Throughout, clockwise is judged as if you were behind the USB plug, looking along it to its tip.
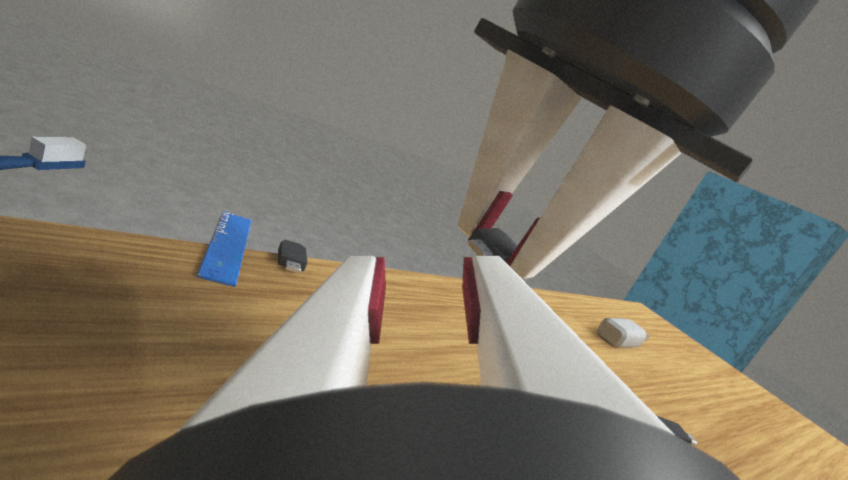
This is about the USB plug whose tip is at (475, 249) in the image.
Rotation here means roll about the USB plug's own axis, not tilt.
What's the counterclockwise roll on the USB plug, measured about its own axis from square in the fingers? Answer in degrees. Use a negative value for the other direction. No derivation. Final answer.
+10

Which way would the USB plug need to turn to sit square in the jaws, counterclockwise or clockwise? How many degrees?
10° clockwise
